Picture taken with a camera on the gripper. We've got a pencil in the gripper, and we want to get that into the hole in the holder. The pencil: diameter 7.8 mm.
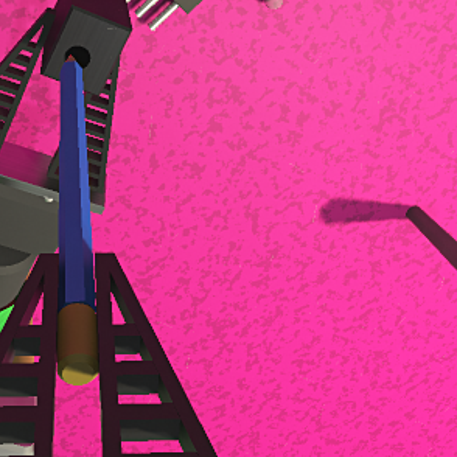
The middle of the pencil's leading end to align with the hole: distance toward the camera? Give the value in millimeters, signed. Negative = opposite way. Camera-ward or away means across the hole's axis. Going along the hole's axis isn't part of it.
-4.6
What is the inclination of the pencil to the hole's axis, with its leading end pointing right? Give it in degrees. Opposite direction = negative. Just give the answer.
-1
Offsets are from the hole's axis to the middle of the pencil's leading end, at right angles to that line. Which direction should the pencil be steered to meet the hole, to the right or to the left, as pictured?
It should be steered to the right.
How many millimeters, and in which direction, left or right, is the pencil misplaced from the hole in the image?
2.5 mm, left
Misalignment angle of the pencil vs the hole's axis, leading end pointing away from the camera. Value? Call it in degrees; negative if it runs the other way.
-1
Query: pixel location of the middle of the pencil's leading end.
(70, 55)
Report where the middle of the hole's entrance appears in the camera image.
(77, 58)
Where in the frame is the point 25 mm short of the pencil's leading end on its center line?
(71, 87)
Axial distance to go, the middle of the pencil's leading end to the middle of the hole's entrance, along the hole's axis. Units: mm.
8.3 mm
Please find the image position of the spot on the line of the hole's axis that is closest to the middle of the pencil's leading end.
(77, 67)
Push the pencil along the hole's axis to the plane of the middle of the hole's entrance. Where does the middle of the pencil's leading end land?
(70, 47)
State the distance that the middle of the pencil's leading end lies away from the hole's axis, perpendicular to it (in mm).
5.2 mm
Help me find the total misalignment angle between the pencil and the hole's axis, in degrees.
2°
